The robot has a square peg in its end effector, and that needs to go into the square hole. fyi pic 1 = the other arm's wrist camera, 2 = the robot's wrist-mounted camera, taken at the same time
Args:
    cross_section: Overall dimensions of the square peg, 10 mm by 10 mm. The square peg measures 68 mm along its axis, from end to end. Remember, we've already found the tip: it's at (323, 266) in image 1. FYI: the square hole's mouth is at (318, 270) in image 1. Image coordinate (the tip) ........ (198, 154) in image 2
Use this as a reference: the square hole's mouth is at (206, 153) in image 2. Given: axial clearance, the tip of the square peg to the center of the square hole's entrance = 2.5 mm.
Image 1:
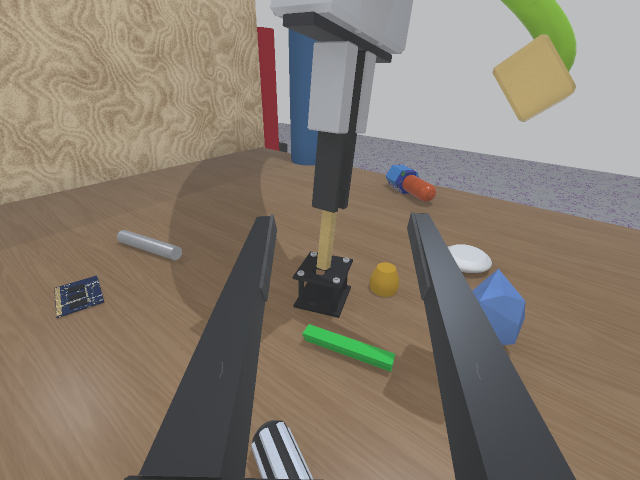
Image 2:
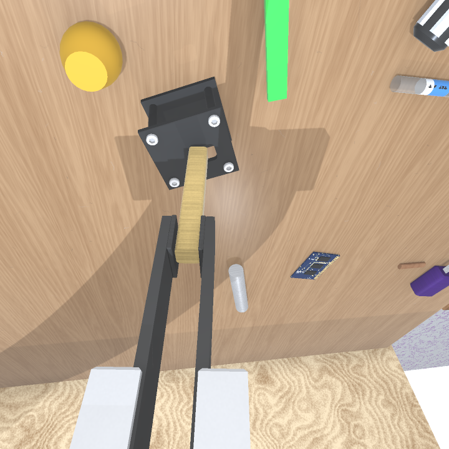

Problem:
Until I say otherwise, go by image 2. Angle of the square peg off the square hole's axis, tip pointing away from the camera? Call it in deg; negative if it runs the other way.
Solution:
0.6
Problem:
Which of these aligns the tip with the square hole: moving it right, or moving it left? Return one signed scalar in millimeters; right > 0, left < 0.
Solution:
4.1
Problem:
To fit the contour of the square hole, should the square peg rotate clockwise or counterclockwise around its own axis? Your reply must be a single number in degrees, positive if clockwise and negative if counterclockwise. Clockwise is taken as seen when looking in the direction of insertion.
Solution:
-15.1
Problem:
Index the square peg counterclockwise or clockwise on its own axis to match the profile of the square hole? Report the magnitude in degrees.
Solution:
counterclockwise, 15.1 degrees
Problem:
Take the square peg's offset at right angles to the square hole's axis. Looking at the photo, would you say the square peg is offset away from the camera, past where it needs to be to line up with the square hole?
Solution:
No
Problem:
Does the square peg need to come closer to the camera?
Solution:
No.
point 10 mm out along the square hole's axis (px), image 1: (319, 261)
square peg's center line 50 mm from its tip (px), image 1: (329, 212)
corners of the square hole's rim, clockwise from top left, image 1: (314, 266), (326, 268), (323, 275), (310, 272)
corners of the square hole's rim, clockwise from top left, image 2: (193, 148), (213, 142), (218, 158), (199, 164)
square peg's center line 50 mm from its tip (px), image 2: (191, 223)
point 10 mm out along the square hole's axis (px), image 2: (207, 165)
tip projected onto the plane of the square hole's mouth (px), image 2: (198, 151)
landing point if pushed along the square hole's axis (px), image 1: (323, 269)
